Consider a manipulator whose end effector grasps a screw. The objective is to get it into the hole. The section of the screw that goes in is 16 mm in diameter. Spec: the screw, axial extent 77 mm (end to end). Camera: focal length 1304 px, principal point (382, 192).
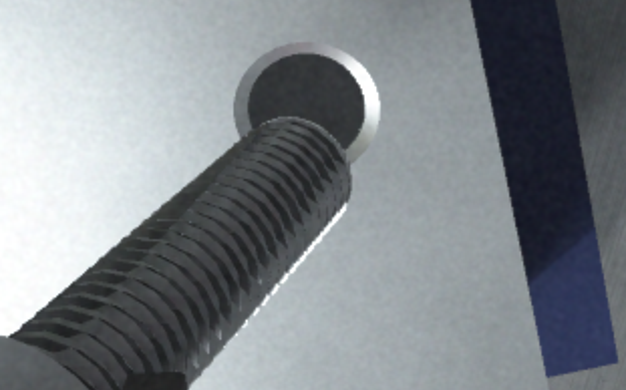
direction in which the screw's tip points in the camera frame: [0.32, -0.38, 0.87]
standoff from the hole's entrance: 24.9 mm
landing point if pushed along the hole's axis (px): (301, 103)
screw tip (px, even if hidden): (297, 172)
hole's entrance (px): (306, 111)

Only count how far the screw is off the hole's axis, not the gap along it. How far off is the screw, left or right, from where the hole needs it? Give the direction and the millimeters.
0.9 mm left

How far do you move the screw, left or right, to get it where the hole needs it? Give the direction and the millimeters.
0.9 mm right
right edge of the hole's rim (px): (365, 114)
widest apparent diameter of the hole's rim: 119 px
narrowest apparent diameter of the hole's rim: 110 px

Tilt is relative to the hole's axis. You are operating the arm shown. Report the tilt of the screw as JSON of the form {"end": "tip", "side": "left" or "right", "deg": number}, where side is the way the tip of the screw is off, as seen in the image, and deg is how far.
{"end": "tip", "side": "right", "deg": 20.5}

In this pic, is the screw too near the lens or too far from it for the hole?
Too near

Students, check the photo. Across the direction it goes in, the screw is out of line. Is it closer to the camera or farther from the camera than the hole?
Closer
